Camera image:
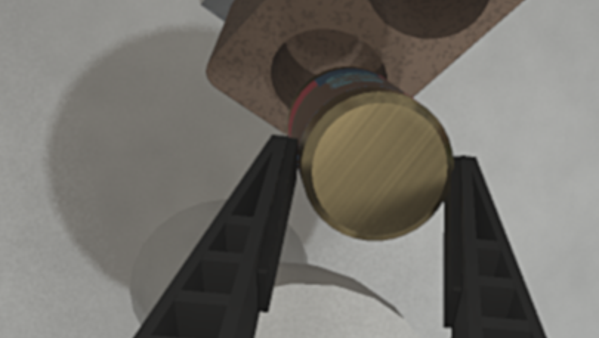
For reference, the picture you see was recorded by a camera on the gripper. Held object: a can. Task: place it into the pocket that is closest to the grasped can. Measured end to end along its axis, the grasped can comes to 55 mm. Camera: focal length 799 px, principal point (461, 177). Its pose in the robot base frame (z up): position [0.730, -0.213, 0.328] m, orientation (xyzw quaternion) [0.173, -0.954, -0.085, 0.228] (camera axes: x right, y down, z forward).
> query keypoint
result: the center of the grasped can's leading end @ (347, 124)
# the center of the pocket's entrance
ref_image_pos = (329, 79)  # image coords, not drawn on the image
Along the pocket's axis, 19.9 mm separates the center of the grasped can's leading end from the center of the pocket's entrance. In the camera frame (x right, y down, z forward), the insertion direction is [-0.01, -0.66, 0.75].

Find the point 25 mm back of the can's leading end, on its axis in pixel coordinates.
(360, 142)
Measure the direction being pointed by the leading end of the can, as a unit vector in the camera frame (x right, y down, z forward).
[-0.26, -0.23, 0.94]
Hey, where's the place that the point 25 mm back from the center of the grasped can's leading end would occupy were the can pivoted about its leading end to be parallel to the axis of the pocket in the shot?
(337, 186)
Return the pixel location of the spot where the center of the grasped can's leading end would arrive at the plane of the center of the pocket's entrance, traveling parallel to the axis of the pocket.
(353, 82)
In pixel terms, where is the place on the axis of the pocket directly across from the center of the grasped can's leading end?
(321, 121)
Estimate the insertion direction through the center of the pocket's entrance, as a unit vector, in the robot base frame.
[-0.14, -0.55, -0.83]
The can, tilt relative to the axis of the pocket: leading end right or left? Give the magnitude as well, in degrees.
8° left
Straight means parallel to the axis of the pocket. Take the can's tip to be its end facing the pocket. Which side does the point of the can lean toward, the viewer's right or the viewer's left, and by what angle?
The viewer's left, 8°
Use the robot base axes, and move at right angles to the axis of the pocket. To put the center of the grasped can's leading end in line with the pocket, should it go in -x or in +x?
+x
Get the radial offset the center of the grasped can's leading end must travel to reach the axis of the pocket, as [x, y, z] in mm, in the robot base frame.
[6.4, 1.7, -2.2]
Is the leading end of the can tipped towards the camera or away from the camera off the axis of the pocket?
Away
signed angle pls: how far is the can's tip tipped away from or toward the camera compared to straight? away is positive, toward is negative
+30°
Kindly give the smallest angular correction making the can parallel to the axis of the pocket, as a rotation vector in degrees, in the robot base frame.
[-30, 1, 4]
